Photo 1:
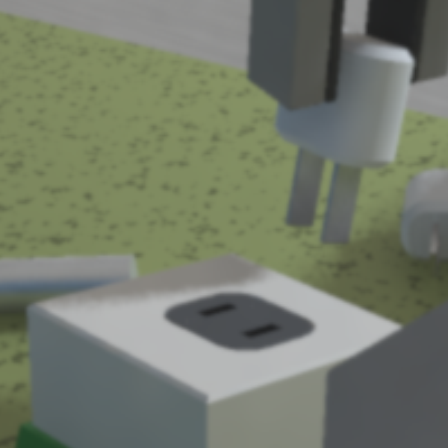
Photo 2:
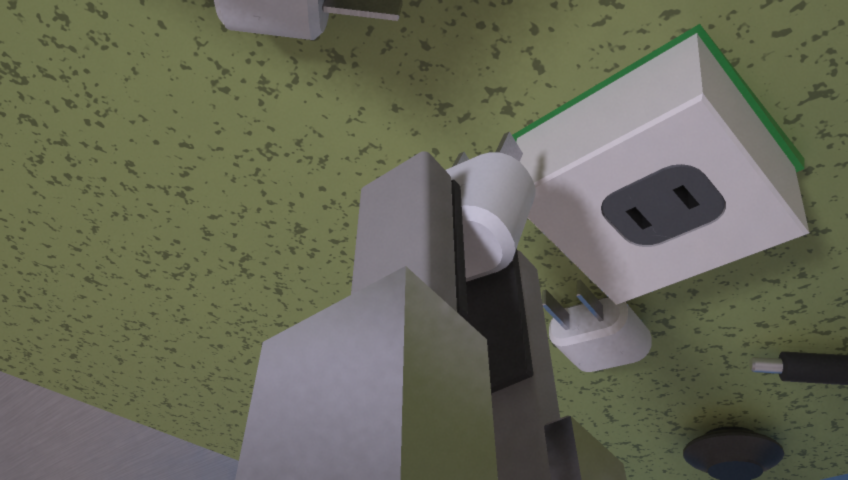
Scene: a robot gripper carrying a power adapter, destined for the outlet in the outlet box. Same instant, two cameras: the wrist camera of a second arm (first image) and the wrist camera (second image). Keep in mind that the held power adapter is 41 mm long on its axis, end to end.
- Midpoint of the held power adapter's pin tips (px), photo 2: (490, 152)
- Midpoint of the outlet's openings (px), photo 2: (662, 208)
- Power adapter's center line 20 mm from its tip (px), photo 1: (333, 140)
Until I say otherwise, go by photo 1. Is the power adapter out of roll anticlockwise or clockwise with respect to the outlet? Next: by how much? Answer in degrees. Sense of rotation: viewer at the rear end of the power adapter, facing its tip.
7° clockwise
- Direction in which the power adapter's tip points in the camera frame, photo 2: [0.31, -0.58, 0.75]
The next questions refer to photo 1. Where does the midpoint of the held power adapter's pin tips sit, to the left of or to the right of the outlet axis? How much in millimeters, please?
15 mm right
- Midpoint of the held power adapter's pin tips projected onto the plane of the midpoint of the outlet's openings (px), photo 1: (315, 247)
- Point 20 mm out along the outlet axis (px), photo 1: (240, 216)
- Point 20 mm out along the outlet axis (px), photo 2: (663, 269)
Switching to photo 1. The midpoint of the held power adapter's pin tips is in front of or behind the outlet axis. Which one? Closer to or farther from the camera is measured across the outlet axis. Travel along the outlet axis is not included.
Behind
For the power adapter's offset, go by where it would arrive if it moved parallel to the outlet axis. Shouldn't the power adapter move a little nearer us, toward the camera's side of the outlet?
Yes
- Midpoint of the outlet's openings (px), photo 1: (239, 320)
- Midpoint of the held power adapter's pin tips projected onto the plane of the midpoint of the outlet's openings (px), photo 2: (492, 145)
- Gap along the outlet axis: 3 mm
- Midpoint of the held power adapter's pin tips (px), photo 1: (315, 235)
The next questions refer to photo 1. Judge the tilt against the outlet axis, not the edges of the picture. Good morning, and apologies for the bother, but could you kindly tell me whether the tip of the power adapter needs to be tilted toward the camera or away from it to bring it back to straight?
Away
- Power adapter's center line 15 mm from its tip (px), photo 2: (474, 186)
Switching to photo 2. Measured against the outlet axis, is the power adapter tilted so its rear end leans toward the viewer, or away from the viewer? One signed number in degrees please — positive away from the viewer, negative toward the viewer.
-9
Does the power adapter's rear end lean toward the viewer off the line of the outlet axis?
Yes
